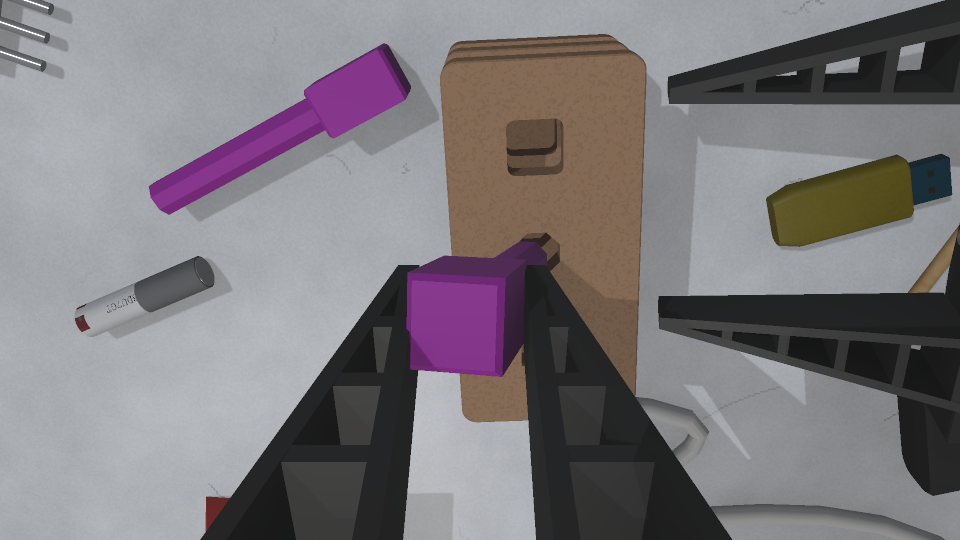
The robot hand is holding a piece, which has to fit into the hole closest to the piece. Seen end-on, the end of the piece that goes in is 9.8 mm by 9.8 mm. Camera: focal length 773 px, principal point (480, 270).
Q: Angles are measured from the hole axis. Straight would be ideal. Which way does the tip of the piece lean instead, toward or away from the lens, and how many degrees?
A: Away from the lens, 17°
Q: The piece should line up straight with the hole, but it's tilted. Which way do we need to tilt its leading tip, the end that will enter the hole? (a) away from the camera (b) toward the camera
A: b
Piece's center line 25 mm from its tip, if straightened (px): (532, 304)
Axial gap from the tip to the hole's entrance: 3.2 mm
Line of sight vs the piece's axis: 10 degrees
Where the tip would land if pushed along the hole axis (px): (526, 256)
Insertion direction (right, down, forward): [0.01, -0.39, 0.92]
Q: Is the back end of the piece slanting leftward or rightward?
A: It slants leftward.
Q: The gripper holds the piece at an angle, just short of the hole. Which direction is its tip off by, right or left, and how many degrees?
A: Right, 8 degrees
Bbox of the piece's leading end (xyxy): [507, 241, 547, 281]
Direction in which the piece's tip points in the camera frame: [0.20, -0.13, 0.97]
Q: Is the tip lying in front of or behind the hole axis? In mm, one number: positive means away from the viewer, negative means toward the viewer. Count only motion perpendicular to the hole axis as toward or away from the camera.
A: 0.2
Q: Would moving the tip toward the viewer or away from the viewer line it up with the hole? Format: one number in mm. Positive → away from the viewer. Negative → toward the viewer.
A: -0.2
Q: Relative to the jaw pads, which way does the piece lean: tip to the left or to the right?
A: Right
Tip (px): (527, 261)
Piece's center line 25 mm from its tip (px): (511, 275)
